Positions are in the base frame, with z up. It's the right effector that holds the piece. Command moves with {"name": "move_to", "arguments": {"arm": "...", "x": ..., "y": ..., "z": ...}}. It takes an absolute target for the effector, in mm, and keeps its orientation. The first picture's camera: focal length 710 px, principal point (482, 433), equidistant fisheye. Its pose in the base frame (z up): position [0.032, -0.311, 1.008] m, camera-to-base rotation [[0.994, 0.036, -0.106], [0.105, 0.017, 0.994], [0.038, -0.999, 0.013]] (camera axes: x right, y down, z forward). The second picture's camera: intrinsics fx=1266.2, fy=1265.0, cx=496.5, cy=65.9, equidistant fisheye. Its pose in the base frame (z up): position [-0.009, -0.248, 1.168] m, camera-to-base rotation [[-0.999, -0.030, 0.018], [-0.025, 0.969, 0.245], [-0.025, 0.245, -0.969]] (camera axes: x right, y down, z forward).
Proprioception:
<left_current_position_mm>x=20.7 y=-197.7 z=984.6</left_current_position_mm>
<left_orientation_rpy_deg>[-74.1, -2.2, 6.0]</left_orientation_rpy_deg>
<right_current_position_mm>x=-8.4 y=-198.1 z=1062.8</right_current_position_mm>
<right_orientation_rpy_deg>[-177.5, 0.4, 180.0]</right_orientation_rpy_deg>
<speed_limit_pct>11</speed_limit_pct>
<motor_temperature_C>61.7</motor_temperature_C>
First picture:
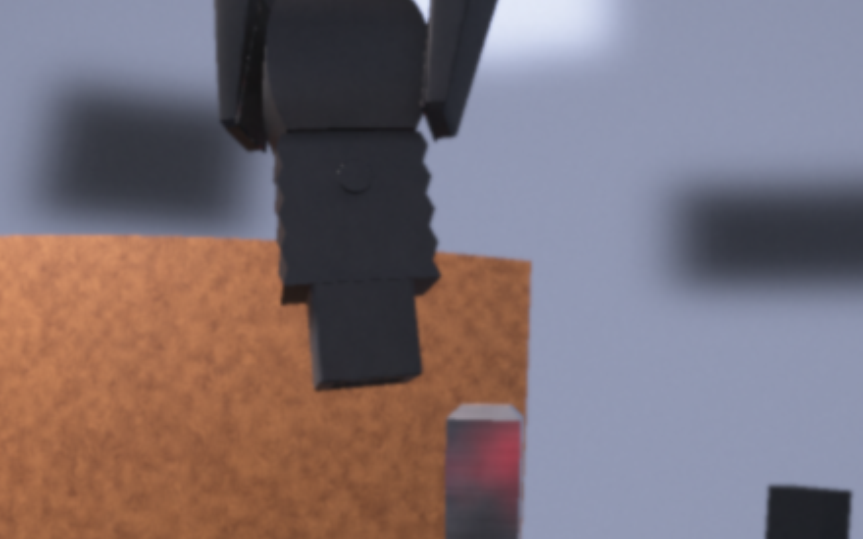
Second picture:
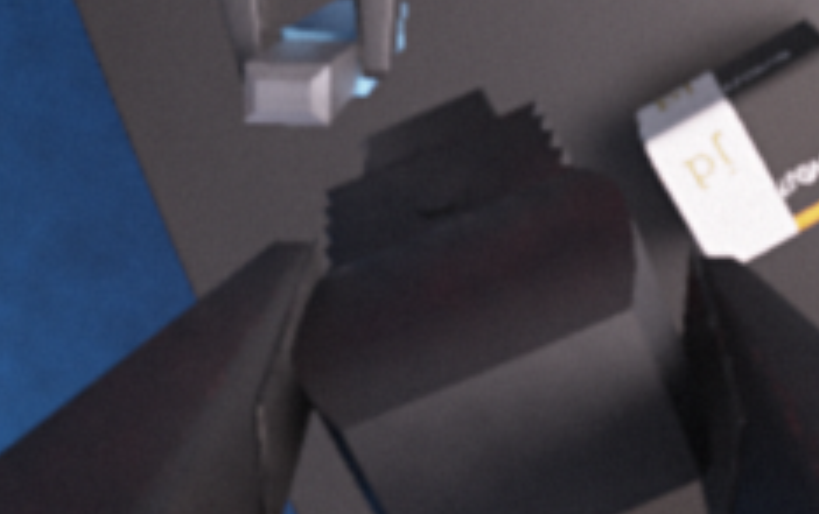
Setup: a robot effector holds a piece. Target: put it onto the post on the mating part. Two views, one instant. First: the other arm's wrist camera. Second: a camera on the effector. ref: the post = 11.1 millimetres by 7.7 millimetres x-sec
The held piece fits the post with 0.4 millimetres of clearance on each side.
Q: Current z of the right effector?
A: 1062.8 mm
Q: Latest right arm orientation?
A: [-177.5, 0.4, 180.0]
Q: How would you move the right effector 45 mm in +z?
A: {"name": "move_to", "arguments": {"arm": "right", "x": -8.4, "y": -198.1, "z": 1107.8}}
